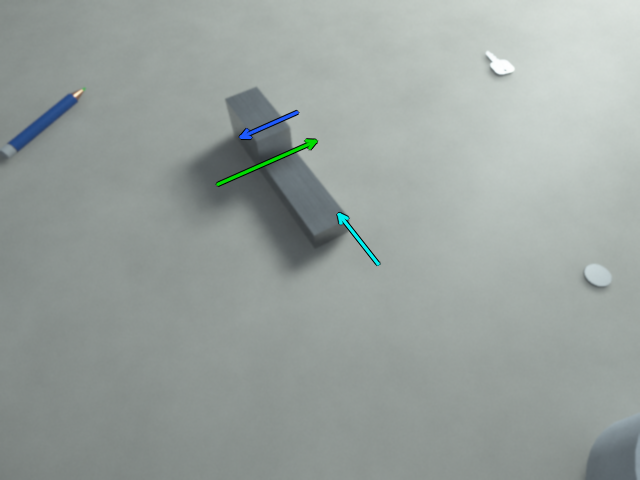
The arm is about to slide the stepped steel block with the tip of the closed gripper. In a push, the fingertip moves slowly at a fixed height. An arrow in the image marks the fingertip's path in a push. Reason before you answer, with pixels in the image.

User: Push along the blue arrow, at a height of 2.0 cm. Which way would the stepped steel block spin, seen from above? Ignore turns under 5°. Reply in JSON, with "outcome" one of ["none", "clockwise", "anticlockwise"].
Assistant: Center of mass: (276, 155)
Path: (297, 112) to (241, 137)
Looking along the push, its line passes 3.1 cm right of the center of mass.
Pushing on the right turns it counterclockwise.
Answer: {"outcome": "anticlockwise"}
